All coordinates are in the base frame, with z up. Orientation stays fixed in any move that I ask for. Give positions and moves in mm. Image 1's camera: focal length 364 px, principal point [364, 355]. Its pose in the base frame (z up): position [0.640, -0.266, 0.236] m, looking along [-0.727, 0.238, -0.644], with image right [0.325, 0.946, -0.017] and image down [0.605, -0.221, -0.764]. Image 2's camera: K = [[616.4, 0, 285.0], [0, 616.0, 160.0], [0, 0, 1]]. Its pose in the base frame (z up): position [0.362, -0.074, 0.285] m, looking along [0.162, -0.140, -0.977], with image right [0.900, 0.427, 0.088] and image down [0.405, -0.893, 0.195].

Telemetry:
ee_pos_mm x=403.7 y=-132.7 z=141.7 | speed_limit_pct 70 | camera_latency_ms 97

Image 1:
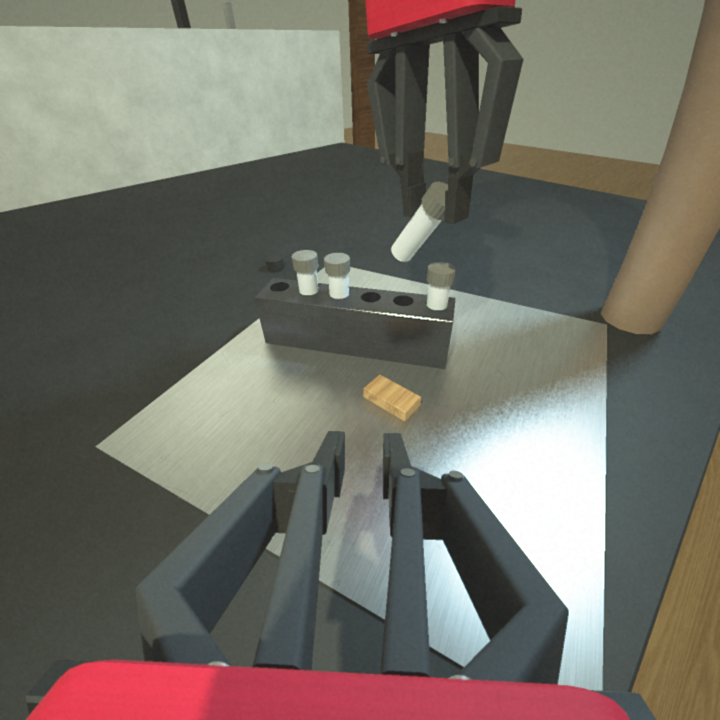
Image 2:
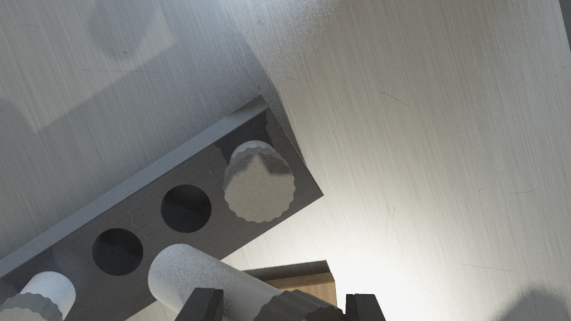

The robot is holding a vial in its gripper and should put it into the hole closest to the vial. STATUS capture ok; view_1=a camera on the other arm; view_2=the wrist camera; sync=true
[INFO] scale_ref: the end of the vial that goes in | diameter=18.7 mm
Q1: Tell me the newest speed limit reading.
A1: 70%

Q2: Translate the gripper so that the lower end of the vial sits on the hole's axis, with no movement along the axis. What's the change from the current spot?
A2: x=-2.4 y=5.9 z=0.0
